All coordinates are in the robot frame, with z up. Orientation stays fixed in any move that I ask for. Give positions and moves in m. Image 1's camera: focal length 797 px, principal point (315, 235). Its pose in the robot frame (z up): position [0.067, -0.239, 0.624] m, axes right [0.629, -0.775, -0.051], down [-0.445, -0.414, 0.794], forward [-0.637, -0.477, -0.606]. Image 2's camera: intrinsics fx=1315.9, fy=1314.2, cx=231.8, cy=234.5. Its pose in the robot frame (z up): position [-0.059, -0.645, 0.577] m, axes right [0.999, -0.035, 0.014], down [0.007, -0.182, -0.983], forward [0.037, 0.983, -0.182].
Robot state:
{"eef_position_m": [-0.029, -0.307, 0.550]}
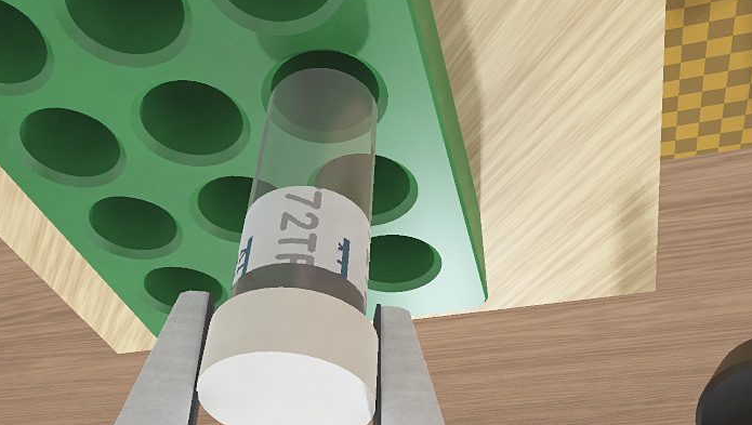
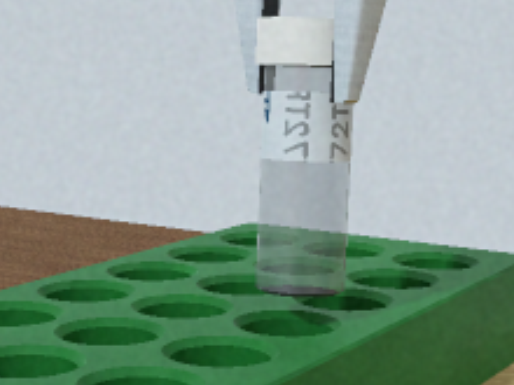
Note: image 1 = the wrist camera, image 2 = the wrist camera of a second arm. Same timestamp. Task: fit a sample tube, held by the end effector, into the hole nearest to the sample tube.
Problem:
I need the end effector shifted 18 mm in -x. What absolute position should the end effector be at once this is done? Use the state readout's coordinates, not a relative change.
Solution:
[-0.047, -0.307, 0.550]

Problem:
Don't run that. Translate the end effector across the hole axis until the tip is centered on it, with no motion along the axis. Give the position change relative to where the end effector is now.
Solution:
[-0.003, -0.003, 0.000]
